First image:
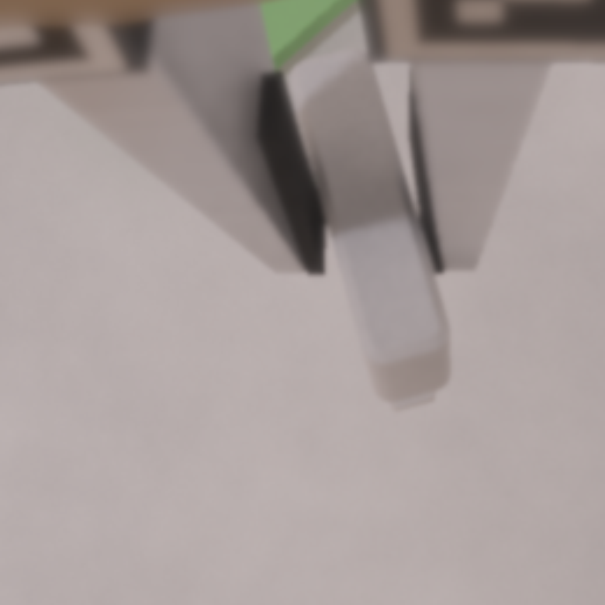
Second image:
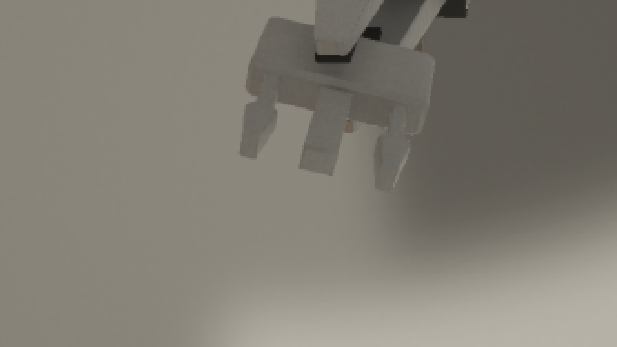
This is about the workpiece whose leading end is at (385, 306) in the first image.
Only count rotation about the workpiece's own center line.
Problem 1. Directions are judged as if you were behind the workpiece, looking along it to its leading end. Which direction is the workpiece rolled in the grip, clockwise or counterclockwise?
Counterclockwise

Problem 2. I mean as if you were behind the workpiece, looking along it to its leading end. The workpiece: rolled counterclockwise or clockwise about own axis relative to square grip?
Counterclockwise

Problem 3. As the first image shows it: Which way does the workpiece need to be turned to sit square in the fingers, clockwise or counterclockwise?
Clockwise
